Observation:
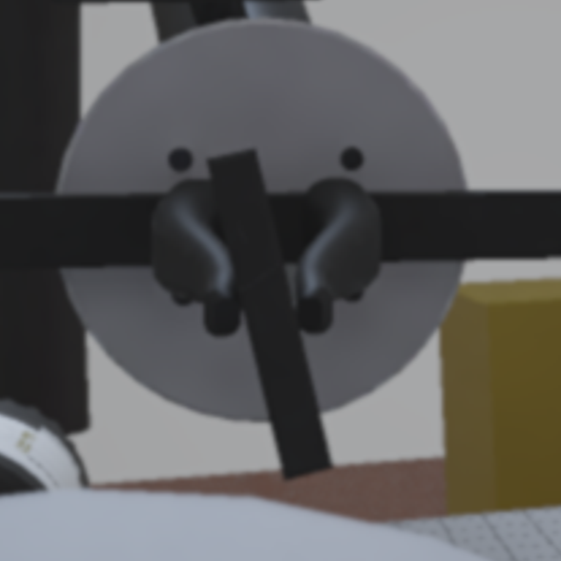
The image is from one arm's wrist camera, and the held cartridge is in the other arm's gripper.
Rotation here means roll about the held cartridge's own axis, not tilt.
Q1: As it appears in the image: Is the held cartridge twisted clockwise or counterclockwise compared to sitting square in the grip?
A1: counterclockwise

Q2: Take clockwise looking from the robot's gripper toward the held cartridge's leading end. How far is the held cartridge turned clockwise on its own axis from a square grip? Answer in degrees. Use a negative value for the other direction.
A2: 13

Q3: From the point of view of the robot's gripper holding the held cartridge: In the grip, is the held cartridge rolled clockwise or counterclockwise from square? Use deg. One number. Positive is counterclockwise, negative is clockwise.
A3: -13

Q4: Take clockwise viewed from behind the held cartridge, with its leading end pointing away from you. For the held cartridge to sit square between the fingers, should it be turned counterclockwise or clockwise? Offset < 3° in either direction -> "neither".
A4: counterclockwise
